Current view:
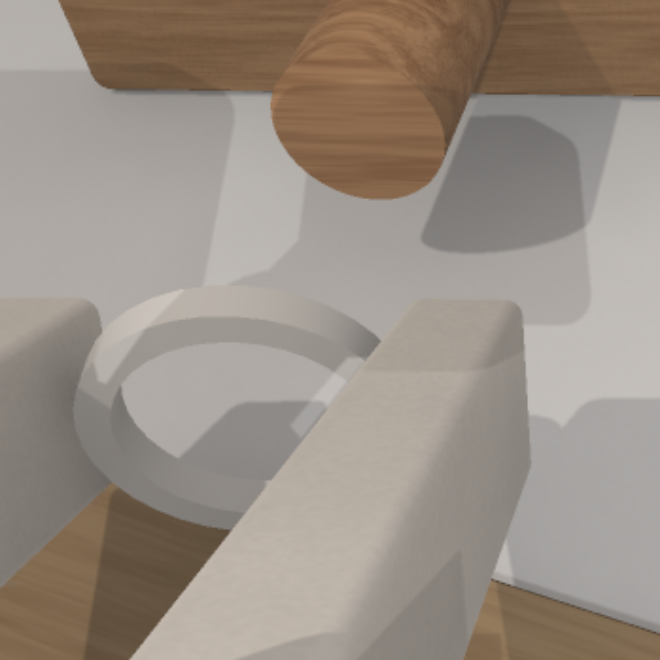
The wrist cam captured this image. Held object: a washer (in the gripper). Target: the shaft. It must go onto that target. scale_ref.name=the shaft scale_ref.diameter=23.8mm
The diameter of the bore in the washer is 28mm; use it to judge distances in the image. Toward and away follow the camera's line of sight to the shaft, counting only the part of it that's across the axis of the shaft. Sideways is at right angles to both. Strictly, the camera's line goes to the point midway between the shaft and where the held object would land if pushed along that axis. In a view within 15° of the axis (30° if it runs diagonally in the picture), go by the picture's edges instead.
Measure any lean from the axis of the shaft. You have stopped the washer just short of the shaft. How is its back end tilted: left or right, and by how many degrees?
Right, 10°

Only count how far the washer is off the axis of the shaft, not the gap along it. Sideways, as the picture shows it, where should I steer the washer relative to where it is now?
Further left

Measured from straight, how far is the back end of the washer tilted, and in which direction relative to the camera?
6°, toward the camera

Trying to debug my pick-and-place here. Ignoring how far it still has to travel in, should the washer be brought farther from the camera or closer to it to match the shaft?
Closer

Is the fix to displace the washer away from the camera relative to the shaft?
No
